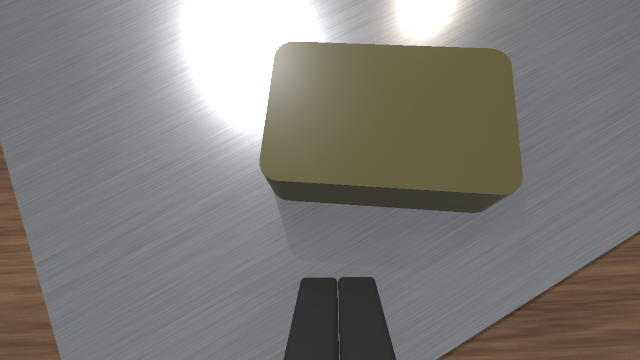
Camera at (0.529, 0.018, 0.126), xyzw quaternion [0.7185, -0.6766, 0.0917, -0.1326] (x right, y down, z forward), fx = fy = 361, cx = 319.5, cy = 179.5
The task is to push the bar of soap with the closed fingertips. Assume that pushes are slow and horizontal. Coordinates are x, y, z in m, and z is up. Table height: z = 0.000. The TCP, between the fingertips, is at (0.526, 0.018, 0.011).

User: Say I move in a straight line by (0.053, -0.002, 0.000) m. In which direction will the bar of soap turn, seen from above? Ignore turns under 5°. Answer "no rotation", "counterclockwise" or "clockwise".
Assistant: clockwise

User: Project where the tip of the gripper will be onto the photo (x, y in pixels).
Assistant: (351, 147)

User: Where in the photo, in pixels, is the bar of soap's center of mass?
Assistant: (384, 127)
